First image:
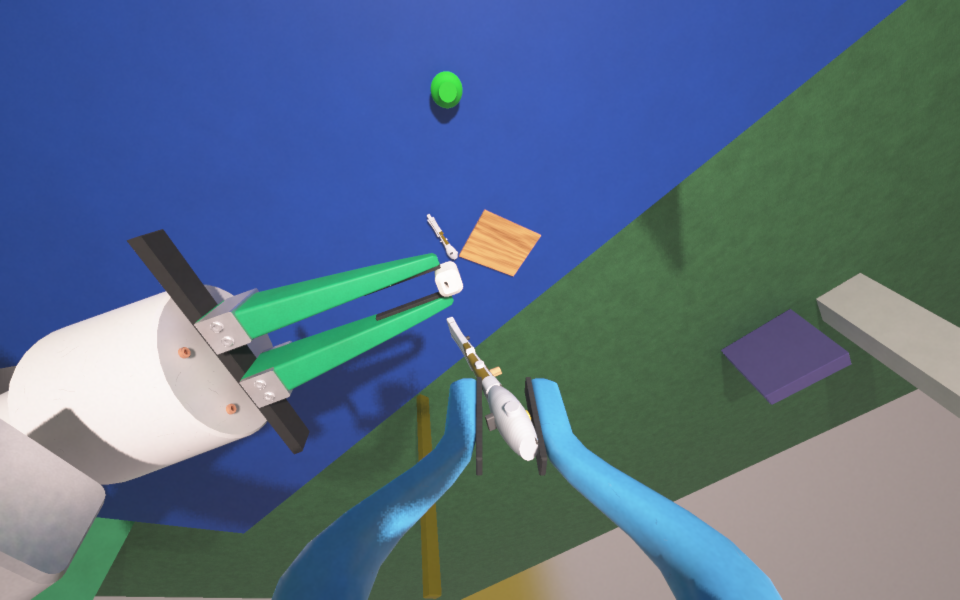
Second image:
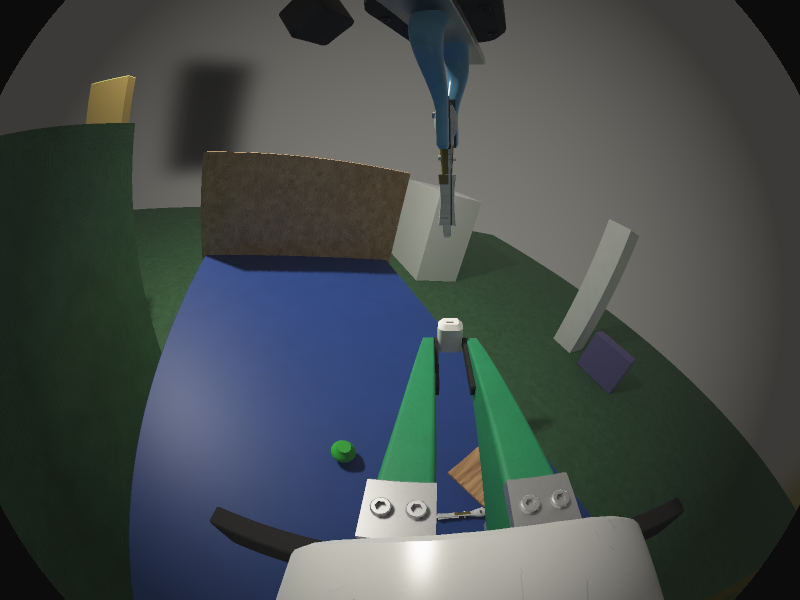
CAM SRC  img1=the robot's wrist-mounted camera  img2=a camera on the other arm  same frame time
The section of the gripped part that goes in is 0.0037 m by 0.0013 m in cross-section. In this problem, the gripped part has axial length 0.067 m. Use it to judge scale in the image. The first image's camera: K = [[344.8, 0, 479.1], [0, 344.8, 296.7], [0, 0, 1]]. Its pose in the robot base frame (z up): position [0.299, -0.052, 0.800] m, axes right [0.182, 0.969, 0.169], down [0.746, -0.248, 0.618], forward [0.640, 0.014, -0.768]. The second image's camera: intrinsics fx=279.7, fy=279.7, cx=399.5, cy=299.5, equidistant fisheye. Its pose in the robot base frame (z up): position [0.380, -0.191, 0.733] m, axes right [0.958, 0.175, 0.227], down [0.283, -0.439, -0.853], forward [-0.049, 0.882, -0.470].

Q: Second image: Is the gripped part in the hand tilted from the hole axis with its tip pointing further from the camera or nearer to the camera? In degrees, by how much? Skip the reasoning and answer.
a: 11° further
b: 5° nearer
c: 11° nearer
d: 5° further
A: c

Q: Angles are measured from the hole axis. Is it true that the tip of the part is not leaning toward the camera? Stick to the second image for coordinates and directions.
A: No

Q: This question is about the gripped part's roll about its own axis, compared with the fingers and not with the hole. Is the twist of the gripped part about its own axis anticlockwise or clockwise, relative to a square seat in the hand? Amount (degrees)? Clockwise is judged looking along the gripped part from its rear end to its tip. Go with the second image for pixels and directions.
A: Can't tell exactly from this view: somewhere between 9° anticlockwise and 42° anticlockwise. I'd look again from closer, or from another side.

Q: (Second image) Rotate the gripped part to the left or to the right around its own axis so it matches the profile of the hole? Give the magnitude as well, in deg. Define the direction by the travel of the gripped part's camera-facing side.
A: Unclear from this view: probably between 9° left and 25° right. A closer look or another angle would help.
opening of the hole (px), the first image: (446, 285)
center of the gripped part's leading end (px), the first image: (448, 321)
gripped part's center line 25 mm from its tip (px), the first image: (468, 352)
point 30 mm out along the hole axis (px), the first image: (450, 310)
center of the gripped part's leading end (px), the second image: (446, 237)
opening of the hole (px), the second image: (449, 322)
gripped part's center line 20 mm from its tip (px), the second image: (447, 194)
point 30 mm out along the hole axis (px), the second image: (452, 267)
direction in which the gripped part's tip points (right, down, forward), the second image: [0.00, 0.97, 0.23]
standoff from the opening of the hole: 44.9 mm
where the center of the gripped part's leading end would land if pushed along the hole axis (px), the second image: (444, 323)
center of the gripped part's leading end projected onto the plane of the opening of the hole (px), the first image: (442, 280)

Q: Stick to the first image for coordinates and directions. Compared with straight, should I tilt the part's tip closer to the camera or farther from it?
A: Closer to the camera.

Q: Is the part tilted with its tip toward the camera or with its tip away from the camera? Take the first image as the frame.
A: It's tilted 2° with its tip away from the camera.
